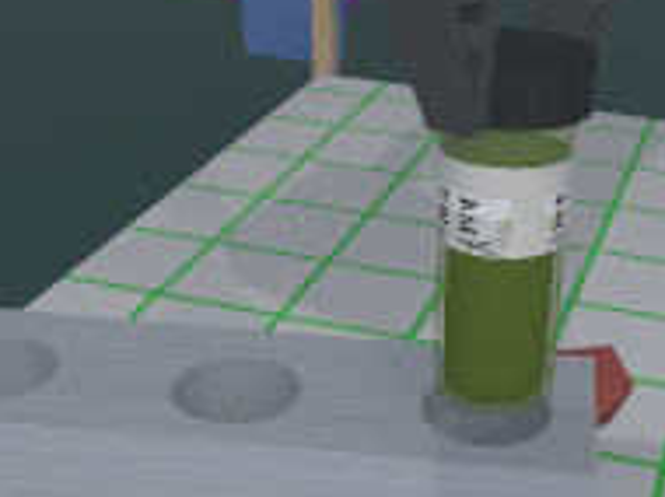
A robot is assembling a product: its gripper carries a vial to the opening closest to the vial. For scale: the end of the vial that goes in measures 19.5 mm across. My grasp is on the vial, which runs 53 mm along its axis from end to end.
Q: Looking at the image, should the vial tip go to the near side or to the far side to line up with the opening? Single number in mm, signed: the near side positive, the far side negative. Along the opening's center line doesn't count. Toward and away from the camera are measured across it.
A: +1.3

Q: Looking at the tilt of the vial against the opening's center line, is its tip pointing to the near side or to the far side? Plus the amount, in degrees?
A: 3 degrees to the near side

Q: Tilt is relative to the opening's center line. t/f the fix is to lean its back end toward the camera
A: true

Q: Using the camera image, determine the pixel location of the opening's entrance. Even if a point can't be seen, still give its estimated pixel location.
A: (486, 409)

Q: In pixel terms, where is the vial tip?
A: (492, 387)

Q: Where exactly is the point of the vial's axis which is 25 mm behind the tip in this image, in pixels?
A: (500, 241)

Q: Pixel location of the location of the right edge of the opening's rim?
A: (551, 414)

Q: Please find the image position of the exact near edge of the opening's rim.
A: (483, 446)

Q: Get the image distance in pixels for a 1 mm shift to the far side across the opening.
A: 3.2

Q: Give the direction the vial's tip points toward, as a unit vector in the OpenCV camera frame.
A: [-0.03, 0.83, 0.55]

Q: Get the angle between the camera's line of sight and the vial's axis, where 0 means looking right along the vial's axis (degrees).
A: 62

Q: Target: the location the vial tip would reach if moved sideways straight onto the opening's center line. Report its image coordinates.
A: (487, 390)

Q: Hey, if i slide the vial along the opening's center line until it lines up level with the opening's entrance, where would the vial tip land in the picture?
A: (491, 406)
